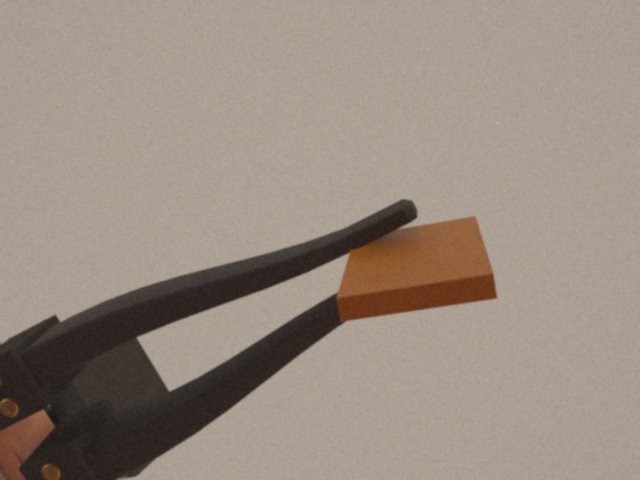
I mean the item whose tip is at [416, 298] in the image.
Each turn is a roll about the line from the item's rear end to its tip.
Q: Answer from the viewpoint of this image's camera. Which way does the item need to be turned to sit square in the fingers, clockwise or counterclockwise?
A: counterclockwise
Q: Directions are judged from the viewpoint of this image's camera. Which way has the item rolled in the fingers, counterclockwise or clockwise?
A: clockwise
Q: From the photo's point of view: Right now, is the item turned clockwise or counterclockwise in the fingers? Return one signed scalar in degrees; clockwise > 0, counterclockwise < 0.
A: 17.4
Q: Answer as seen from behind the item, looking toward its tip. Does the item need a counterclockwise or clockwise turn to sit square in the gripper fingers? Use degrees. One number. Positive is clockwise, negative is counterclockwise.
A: 17.4
